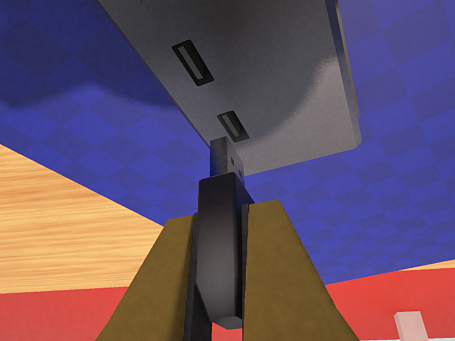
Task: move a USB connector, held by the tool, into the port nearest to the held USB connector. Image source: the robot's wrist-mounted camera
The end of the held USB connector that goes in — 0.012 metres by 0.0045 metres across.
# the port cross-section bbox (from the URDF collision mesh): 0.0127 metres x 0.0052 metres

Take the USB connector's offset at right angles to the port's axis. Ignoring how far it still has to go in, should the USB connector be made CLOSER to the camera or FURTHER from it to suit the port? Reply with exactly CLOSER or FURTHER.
FURTHER
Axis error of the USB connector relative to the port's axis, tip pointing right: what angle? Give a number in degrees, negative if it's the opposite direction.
-1
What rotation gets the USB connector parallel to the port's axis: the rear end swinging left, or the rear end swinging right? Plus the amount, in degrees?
Left, 1°
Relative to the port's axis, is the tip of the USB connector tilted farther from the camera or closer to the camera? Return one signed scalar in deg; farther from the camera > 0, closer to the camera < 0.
1
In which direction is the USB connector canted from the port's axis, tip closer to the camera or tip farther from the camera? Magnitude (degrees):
Farther, 1°
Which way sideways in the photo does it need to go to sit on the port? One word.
right
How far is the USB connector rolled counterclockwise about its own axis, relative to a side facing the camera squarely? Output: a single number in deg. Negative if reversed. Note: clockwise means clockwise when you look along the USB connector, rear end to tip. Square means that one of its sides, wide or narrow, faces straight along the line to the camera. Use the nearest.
21
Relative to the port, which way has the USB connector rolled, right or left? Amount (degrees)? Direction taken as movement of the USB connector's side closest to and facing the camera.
Right, 2°
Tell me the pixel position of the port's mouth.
[233, 127]
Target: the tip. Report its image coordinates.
[227, 152]
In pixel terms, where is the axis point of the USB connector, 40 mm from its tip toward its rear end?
[231, 317]
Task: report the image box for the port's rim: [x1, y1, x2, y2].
[215, 109, 250, 143]
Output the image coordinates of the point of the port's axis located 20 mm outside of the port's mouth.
[234, 186]
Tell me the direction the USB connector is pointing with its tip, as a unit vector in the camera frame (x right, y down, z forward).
[-0.02, -0.81, 0.59]
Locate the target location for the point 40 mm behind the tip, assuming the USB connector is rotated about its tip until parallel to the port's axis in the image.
[226, 318]
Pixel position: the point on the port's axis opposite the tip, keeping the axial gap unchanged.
[234, 161]
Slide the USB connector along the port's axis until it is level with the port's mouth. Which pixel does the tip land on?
[227, 117]
